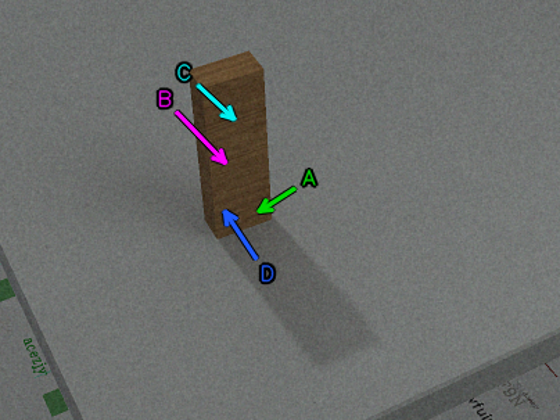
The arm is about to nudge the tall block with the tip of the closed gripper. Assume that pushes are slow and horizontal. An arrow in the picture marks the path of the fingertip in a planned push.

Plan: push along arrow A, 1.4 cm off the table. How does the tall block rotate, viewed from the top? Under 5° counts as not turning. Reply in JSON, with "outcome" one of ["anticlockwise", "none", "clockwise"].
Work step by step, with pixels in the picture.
The push goes from (294, 188) to (259, 211).
In the picture, it goes mostly left.
The center of mass is at (232, 149). Projected to the push's height, it's at (237, 205).
The push's line passes below the center of mass.
Pushing left, below the center of mass, turns it clockwise.
Answer: {"outcome": "clockwise"}
